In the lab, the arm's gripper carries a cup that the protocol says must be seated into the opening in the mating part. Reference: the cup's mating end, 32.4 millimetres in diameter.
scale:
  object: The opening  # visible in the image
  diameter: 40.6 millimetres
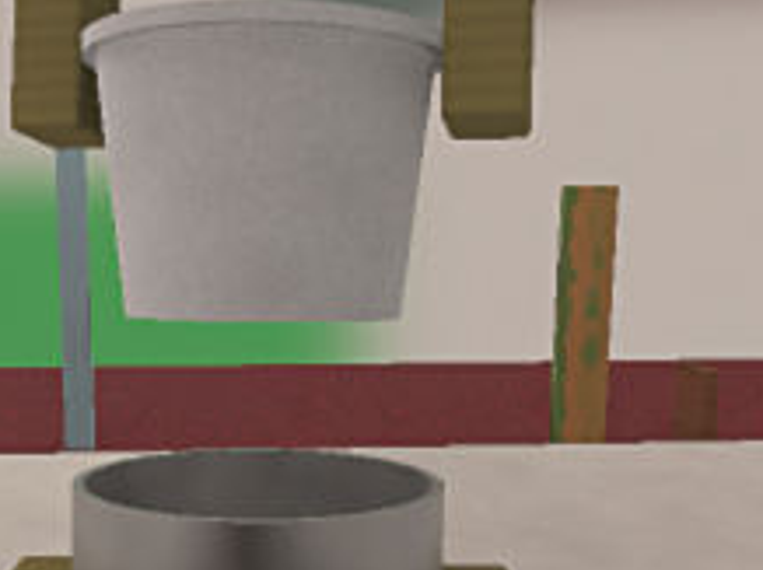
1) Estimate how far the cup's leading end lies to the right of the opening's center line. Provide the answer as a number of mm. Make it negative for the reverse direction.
0
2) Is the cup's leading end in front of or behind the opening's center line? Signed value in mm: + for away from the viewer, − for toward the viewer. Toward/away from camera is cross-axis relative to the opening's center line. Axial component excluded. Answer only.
3
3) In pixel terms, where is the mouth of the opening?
(258, 478)
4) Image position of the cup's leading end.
(263, 315)
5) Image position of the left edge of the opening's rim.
(85, 477)
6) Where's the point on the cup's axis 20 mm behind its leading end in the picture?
(265, 146)
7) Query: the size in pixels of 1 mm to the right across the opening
8.5
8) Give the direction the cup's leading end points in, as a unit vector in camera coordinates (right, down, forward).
[-0.01, 1.00, 0.07]
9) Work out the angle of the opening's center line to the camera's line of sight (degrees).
79
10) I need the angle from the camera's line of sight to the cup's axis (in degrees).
88
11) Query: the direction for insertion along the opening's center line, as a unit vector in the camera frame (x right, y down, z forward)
[-0.01, 1.00, 0.07]
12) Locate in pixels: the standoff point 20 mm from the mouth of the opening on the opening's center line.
(260, 308)
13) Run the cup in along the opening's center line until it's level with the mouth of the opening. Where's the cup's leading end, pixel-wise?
(262, 473)
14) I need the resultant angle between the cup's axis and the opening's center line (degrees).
0
